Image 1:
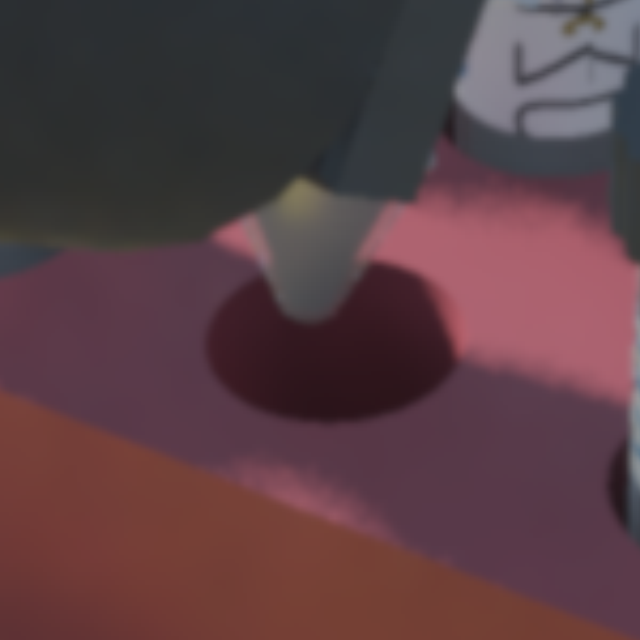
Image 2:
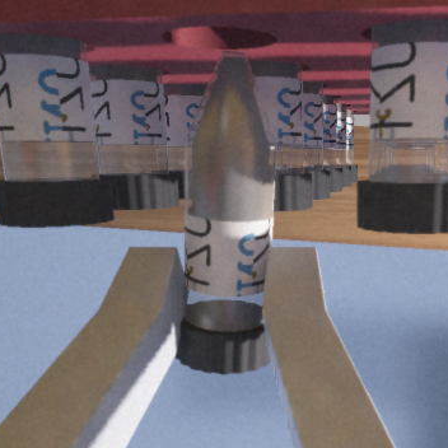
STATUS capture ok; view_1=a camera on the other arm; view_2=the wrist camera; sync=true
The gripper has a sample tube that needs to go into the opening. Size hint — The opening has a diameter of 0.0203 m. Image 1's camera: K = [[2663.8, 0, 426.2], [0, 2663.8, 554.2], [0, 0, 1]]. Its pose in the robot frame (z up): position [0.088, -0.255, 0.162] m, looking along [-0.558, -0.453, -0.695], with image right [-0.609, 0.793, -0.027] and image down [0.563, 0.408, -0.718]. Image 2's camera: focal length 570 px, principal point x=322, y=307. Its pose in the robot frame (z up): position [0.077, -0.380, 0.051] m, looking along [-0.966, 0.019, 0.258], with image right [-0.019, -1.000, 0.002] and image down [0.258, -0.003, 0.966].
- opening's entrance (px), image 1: x=335, y=337
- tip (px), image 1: x=308, y=304
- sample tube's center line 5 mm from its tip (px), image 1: x=312, y=252
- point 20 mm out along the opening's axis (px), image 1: x=321, y=122
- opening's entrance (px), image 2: x=220, y=39
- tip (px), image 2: x=234, y=52
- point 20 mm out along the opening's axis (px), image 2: x=225, y=156
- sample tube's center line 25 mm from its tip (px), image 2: x=230, y=194
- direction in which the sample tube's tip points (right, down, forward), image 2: [0.08, -0.94, -0.33]
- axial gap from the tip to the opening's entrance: 2.2 mm
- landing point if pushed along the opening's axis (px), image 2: x=233, y=38
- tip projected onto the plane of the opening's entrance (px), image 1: x=310, y=327
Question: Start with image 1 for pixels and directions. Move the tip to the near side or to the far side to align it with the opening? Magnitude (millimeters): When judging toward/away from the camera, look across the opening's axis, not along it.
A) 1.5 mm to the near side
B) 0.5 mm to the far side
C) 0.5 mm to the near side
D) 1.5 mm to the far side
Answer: A
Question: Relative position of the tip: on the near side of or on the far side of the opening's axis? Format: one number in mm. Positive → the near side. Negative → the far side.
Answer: -1.5
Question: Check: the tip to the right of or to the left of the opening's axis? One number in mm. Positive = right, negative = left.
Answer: -1.9
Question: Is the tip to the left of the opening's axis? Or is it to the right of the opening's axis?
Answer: left
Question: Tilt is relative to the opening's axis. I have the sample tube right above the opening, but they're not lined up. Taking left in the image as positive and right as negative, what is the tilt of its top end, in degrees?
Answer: -7°
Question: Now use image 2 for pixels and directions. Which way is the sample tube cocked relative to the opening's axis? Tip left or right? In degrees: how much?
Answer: 4° right
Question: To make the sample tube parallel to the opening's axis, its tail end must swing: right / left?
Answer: right
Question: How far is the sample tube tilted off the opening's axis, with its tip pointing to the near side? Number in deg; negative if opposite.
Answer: 5
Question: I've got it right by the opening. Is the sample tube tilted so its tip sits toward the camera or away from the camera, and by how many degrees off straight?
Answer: Tip toward the camera, 5°
